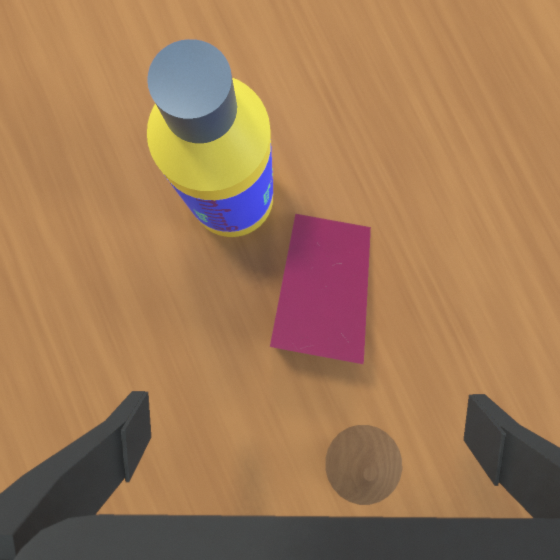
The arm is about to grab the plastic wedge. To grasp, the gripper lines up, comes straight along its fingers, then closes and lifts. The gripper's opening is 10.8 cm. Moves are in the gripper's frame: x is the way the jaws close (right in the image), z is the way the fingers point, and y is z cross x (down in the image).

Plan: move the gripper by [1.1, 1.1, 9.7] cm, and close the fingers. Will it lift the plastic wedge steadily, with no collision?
Yes.

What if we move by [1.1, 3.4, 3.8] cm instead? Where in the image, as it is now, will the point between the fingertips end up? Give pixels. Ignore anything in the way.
[325, 440]

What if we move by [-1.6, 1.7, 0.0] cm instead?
[262, 458]

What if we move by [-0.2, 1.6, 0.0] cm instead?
[302, 456]

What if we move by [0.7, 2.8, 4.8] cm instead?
[315, 415]
